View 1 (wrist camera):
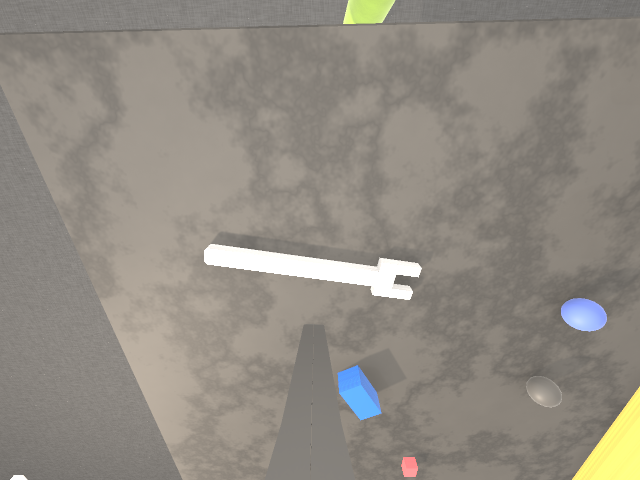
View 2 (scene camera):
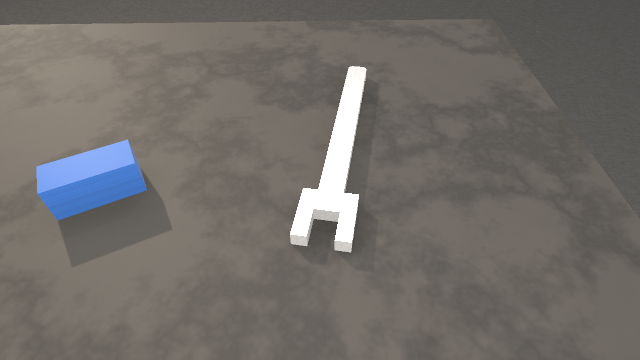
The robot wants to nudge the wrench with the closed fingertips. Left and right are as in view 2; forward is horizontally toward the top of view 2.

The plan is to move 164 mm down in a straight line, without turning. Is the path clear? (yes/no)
no
